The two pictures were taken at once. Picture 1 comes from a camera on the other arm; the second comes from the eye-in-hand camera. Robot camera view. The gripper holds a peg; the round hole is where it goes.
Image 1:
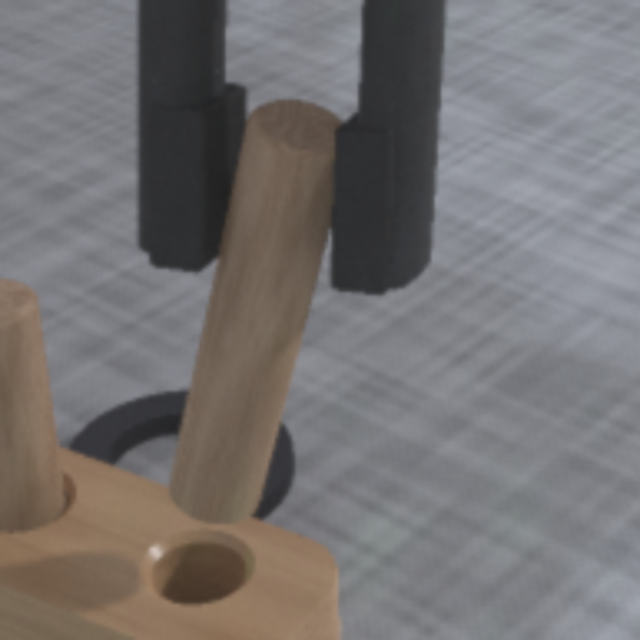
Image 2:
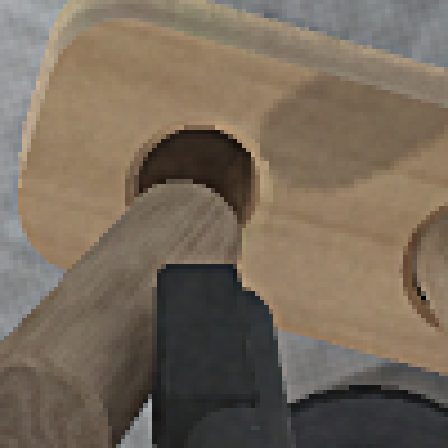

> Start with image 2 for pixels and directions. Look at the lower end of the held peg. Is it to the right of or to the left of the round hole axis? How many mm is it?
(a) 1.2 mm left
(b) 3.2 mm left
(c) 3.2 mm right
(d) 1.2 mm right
b
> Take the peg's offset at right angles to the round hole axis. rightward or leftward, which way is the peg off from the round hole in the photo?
leftward
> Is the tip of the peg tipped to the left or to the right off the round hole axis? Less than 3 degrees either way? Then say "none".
right
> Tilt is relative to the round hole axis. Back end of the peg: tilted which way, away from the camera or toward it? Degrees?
Toward the camera, 4°
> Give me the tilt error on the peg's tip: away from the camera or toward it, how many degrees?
Away from the camera, 4°
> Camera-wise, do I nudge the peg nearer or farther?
nearer
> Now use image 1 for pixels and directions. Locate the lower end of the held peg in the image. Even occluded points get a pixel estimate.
(213, 496)
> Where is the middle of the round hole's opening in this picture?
(197, 566)
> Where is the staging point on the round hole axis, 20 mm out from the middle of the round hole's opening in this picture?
(189, 469)
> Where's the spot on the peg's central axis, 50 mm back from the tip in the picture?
(273, 247)
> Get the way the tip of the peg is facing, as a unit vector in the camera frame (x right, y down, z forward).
[-0.26, 0.78, 0.57]
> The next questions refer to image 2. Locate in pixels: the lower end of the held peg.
(183, 238)
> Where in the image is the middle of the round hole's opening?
(199, 190)
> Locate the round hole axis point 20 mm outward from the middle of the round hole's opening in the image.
(209, 233)
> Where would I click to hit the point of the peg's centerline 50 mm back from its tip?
(83, 363)
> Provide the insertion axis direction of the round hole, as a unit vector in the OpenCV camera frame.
[0.00, -0.33, 0.95]
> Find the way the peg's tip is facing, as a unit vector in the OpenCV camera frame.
[0.25, -0.30, 0.92]
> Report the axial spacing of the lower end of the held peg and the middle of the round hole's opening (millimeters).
13.0 mm
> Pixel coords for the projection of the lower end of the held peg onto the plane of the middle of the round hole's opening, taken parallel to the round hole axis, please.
(177, 210)
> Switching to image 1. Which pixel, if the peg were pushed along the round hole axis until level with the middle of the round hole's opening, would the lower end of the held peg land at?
(218, 558)
